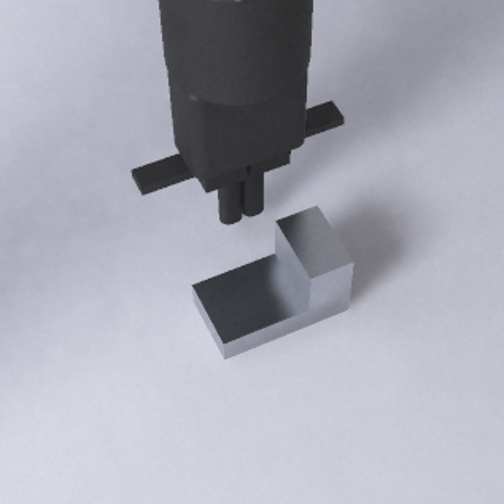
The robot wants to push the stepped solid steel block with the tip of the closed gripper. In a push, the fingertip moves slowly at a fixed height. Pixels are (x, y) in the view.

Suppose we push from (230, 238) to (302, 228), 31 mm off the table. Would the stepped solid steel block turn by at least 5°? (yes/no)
yes

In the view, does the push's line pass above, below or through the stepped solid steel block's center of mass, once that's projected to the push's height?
Above it

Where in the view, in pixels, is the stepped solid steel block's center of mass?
(286, 282)

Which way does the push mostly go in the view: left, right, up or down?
right
